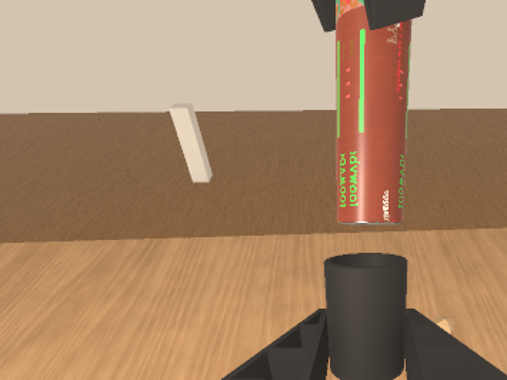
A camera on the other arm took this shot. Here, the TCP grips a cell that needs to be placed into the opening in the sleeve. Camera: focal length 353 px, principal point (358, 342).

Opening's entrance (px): (365, 259)
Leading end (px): (369, 224)
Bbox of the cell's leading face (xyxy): [337, 223, 402, 225]
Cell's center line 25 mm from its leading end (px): (371, 136)
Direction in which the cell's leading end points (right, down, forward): [-0.01, 0.96, 0.29]
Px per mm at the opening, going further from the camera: 0.6
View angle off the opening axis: 80°
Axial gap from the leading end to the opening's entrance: 10.3 mm
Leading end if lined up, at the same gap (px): (365, 225)
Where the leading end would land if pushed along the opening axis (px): (370, 256)
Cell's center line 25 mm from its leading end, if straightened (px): (369, 134)
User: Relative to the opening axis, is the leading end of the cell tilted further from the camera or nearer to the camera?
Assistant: Nearer
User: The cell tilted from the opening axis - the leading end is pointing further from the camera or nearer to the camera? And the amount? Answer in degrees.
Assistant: 6° nearer
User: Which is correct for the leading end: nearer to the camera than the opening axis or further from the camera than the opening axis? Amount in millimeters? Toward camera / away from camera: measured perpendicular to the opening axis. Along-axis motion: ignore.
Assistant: Hard to tell from this view: somewhere between 3.0 mm nearer and 8.0 mm further. I'd look again from closer, or from another side.
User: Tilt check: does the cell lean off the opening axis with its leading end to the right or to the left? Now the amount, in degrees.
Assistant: 2° left
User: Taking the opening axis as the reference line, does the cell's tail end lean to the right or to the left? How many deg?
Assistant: 2° right
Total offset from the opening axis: 5.1 mm
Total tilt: 7°
